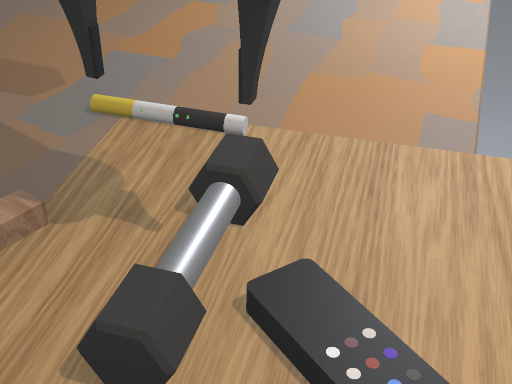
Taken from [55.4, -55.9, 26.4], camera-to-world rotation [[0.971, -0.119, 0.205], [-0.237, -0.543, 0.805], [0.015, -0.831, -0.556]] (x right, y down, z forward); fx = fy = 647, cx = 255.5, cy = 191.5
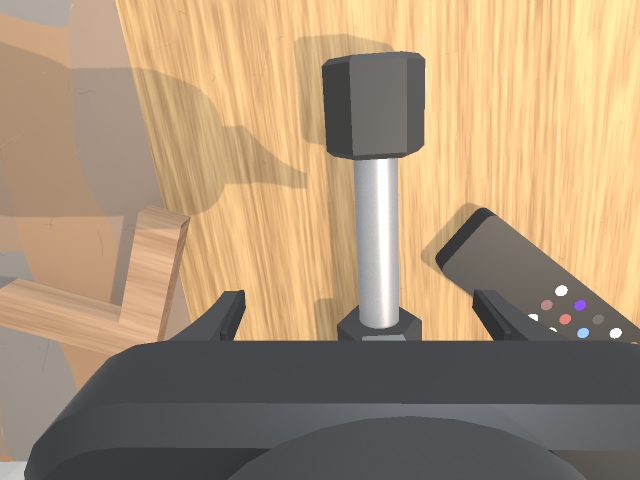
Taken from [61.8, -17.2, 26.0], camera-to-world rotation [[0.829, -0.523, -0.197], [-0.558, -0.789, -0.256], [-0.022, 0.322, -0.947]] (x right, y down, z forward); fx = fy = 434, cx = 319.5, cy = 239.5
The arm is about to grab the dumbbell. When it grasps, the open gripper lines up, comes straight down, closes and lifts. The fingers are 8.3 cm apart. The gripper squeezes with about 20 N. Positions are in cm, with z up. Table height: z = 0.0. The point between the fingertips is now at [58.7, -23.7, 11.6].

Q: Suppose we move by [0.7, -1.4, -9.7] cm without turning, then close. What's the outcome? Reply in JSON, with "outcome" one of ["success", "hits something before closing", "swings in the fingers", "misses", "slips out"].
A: {"outcome": "success"}

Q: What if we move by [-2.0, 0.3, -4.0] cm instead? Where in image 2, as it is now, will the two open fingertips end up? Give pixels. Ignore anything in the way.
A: [224, 276] and [403, 276]
